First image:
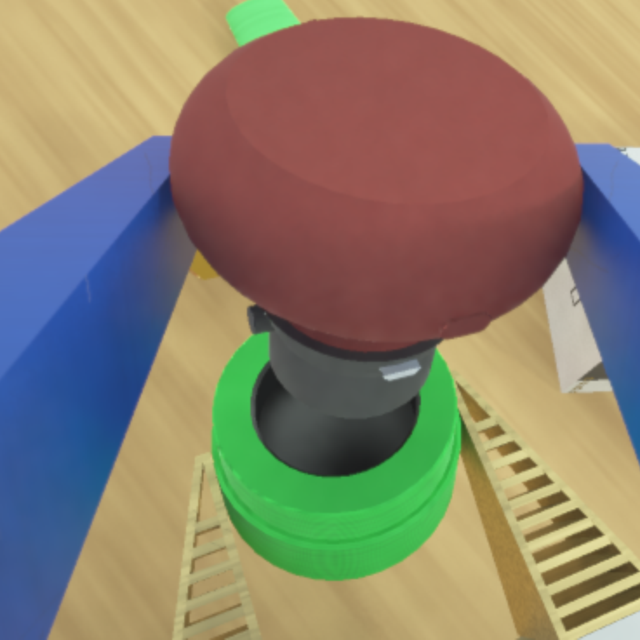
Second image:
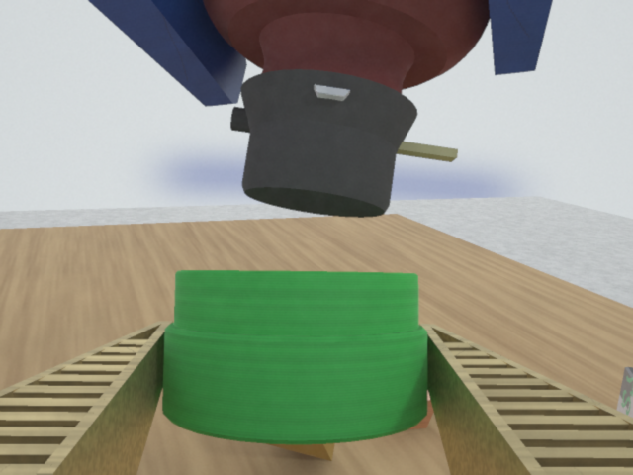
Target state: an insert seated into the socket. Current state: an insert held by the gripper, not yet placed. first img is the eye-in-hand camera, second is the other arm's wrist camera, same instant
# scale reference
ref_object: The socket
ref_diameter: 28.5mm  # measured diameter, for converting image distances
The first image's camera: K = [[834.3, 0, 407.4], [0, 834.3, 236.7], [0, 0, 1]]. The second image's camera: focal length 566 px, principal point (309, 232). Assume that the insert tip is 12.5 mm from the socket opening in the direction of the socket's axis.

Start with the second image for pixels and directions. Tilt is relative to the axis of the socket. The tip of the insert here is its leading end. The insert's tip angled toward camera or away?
toward
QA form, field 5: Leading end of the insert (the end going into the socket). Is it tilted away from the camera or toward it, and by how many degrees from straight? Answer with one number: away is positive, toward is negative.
-2°
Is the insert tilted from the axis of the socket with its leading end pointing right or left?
Left
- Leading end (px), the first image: (350, 353)
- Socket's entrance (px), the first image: (335, 398)
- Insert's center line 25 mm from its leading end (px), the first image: (367, 244)
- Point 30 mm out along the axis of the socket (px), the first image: (330, 290)
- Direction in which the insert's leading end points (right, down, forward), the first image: [-0.15, 0.73, 0.67]
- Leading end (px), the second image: (314, 203)
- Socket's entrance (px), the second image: (297, 272)
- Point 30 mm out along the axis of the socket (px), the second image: (299, 109)
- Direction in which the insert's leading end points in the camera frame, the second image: [-0.14, 0.98, -0.11]
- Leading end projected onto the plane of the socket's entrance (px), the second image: (313, 272)
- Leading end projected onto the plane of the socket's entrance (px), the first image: (351, 394)
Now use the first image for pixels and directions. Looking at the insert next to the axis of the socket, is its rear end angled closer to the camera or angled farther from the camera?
Farther
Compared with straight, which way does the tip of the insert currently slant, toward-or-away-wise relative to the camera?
Toward the camera
